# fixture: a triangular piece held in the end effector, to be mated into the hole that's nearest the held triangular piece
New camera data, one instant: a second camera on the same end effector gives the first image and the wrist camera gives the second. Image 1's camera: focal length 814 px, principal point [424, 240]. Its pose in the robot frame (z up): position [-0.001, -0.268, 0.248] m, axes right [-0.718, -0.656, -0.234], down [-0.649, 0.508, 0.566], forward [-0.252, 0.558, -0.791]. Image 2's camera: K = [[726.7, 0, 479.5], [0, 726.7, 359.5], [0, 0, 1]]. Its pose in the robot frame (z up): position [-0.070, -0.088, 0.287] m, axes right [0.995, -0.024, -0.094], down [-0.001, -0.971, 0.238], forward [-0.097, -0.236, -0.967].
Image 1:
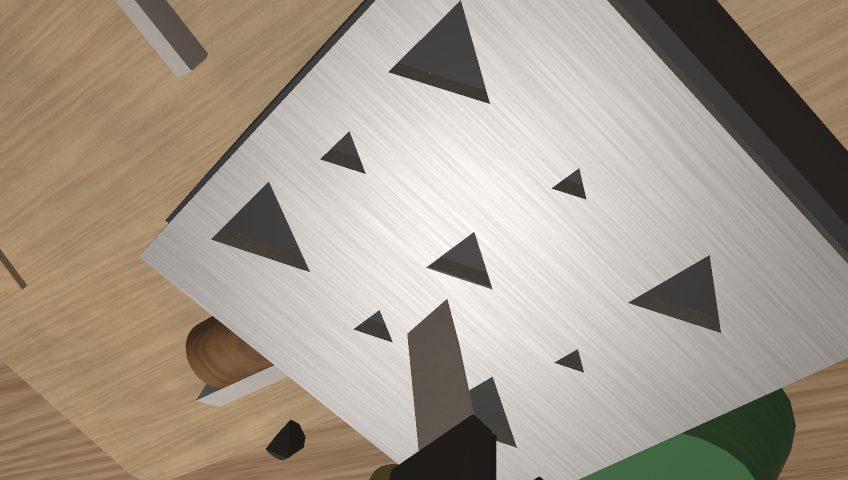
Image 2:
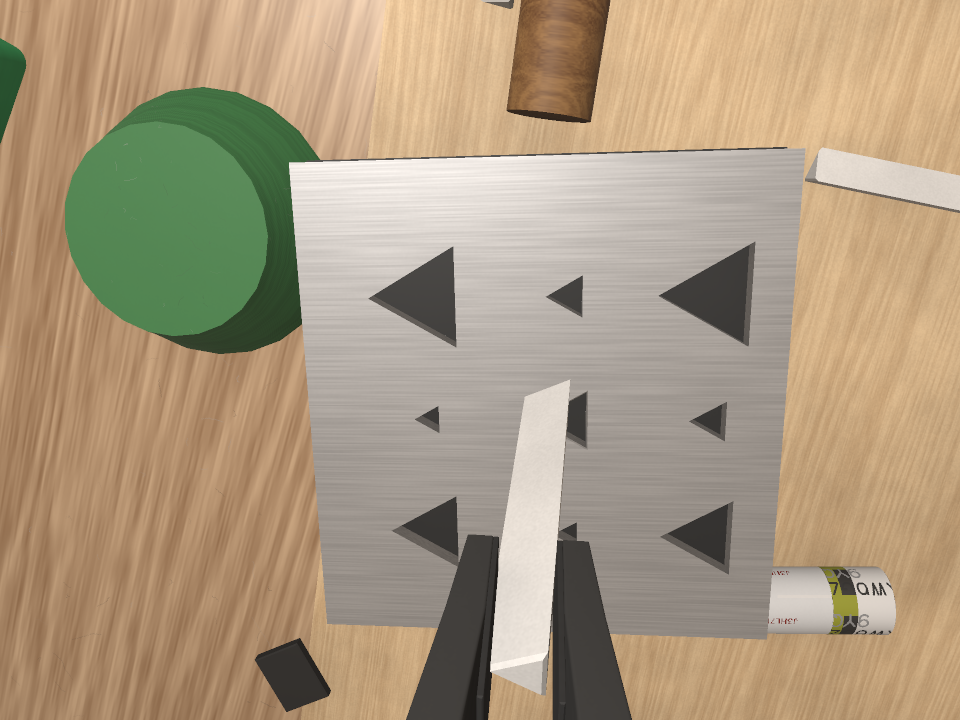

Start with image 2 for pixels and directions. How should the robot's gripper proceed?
Swing the triangular piece's back end 5° right and 21° toward the camera, pivoting on its leading end. Turn it 3° counterclockwise, as seen from its back end. Shift the triangular piece 0.39 cm right and 1.10 cm away from the camera. Then guide it straight in.
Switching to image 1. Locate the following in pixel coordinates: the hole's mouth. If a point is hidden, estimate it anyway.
[464, 263]
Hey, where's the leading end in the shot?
[437, 324]
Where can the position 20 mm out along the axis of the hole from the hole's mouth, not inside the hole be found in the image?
[447, 313]
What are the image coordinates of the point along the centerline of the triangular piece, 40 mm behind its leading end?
[453, 418]
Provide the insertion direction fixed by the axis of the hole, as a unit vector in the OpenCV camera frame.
[0.23, -0.57, 0.79]
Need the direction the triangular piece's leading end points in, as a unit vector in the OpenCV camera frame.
[-0.07, -0.39, 0.92]
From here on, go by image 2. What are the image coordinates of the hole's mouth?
[569, 420]
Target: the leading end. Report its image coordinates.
[554, 397]
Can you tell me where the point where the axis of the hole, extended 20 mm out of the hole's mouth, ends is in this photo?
[571, 444]
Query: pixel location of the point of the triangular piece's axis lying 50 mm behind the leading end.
[539, 538]
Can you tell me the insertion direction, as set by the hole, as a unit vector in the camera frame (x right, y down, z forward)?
[0.09, -0.24, 0.97]
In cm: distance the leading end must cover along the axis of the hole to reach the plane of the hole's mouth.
1.22 cm
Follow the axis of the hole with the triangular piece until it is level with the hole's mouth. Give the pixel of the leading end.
[554, 384]
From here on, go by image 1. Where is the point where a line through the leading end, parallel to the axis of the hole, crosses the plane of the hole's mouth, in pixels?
[448, 294]
